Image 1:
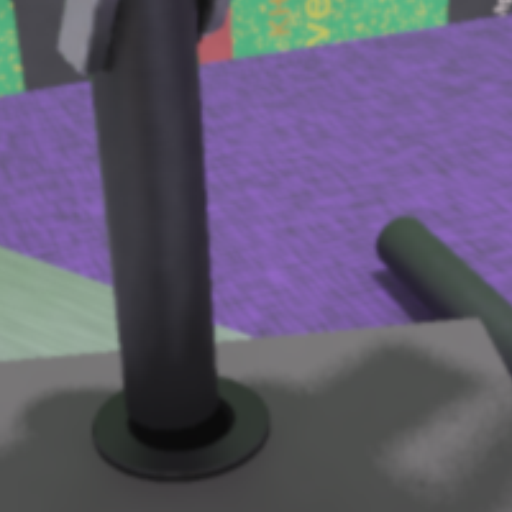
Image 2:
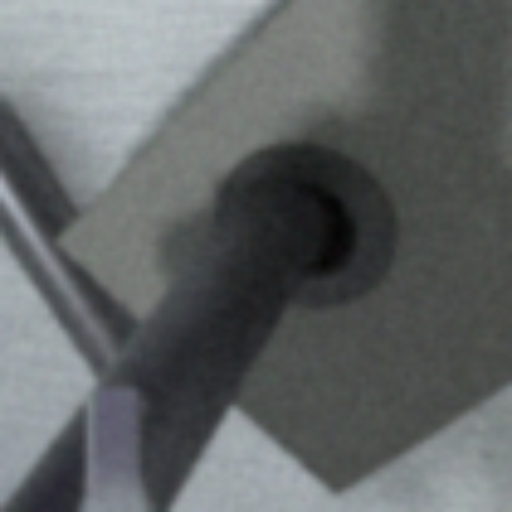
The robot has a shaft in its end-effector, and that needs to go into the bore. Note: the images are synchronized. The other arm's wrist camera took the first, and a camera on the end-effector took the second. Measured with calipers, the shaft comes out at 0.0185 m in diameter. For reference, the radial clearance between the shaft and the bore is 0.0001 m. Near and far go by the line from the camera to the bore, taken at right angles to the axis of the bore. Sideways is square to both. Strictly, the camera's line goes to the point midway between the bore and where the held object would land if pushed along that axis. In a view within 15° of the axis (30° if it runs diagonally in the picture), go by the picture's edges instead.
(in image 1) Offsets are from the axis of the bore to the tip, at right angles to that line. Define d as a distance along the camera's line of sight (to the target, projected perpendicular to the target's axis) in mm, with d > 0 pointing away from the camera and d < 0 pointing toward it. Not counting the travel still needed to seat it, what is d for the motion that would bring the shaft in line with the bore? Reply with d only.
-4.7
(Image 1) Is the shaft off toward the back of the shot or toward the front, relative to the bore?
Toward the back
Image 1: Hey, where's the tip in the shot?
[172, 406]
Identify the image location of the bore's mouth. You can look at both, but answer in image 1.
[181, 419]
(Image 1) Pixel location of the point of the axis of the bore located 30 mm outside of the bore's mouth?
[170, 285]
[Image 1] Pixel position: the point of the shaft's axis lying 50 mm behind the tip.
[153, 173]
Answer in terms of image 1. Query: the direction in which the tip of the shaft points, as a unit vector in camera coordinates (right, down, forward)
[0.01, 0.83, 0.55]
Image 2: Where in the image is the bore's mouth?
[302, 231]
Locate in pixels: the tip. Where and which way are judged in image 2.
[279, 218]
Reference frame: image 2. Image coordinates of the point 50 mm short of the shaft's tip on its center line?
[180, 373]
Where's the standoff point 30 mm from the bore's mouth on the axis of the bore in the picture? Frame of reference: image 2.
[251, 318]
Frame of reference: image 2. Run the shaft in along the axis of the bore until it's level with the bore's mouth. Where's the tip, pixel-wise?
[279, 218]
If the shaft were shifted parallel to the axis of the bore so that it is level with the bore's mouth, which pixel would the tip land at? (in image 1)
[172, 406]
